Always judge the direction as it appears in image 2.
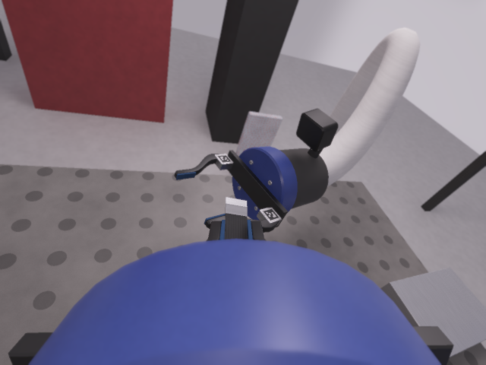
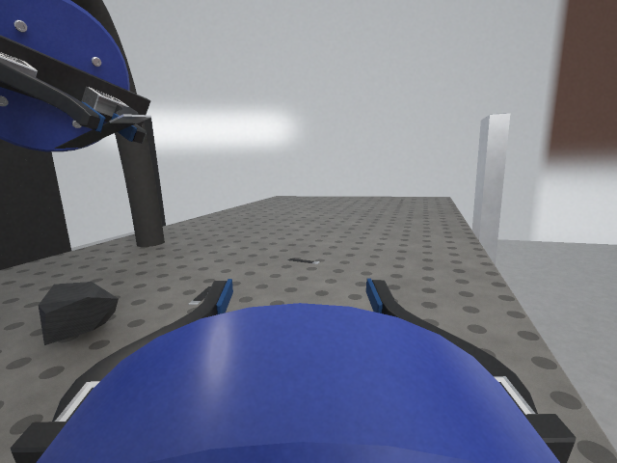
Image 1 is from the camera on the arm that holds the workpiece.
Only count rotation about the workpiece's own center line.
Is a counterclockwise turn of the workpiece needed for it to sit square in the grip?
No
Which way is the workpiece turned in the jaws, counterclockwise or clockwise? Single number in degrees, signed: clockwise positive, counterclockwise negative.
-18.8
